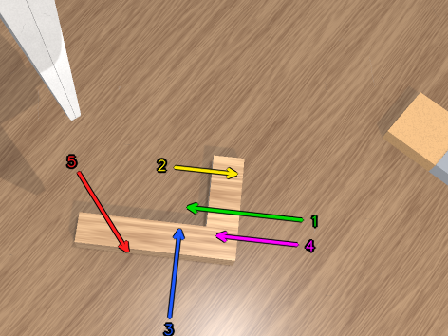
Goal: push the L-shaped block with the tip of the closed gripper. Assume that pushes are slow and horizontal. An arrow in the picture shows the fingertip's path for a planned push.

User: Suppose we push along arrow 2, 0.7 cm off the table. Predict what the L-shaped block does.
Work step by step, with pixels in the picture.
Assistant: The push goes from (175, 167) to (235, 174).
In the picture, it goes mostly right.
The center of mass is at (178, 224).
The push's line passes above the center of mass.
Pushing right, above the center of mass, turns it clockwise.
Answer: It slides, and turns clockwise by about 15° (seen from above).
